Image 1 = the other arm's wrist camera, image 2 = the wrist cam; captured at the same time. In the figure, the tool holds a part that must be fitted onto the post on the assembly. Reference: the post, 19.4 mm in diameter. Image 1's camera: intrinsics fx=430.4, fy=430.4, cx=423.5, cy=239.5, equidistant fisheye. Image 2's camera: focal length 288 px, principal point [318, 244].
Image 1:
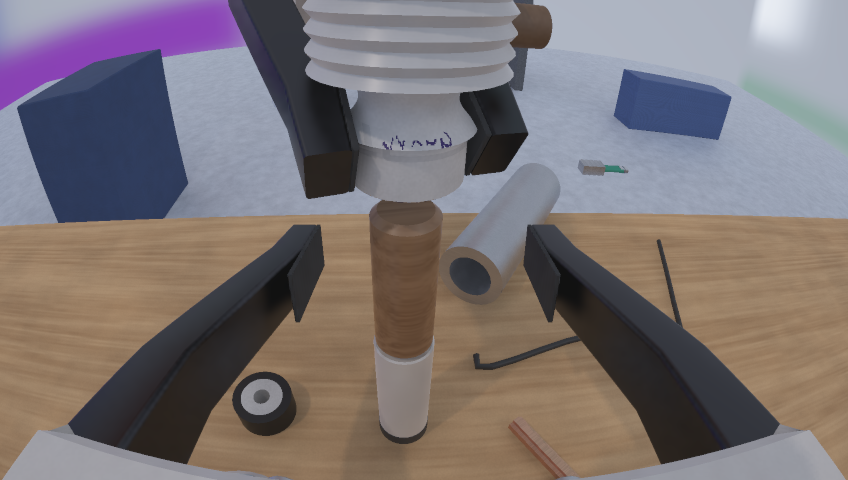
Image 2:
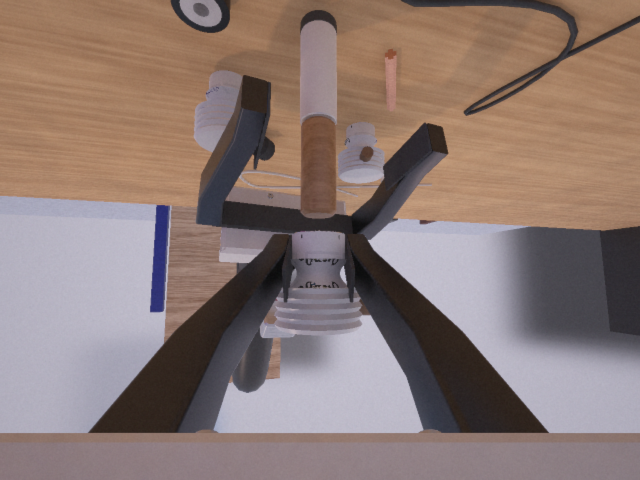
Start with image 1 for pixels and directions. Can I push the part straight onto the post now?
Yes. It's lined up and straight, so guide it straight on.
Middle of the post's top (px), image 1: [406, 208]
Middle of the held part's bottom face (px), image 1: [406, 173]
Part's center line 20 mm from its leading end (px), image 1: [408, 95]
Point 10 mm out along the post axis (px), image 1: [406, 174]
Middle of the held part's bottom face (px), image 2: [318, 234]
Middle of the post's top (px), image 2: [318, 215]
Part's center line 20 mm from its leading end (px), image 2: [318, 272]
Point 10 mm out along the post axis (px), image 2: [318, 234]
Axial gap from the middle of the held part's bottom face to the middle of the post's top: 10.3 mm
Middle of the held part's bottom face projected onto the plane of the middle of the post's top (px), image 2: [318, 215]
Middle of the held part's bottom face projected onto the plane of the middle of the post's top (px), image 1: [406, 208]
